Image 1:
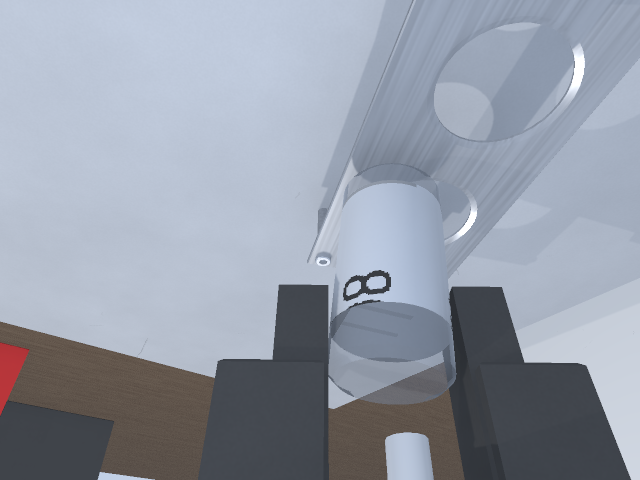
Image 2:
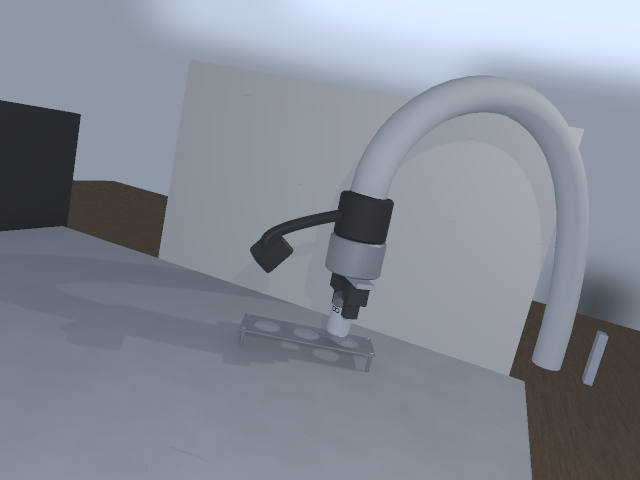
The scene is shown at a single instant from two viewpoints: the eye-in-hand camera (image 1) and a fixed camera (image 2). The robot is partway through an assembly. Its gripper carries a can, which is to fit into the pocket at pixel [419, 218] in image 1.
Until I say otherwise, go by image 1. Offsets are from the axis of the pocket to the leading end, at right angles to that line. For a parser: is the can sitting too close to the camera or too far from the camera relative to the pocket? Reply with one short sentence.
It is too close to the camera.
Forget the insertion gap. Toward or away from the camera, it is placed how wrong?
Too much toward the camera
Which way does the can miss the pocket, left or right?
left
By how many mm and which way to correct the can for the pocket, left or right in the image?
8.2 mm right
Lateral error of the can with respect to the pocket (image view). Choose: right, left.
Left
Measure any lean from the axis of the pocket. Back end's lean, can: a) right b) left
b
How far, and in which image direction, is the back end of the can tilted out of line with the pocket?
5° to the left
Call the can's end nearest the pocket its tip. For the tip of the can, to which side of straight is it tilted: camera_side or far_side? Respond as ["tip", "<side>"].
["tip", "far_side"]
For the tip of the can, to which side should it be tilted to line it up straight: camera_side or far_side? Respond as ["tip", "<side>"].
["tip", "camera_side"]
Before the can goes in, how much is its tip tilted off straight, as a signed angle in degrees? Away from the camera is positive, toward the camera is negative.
+3°
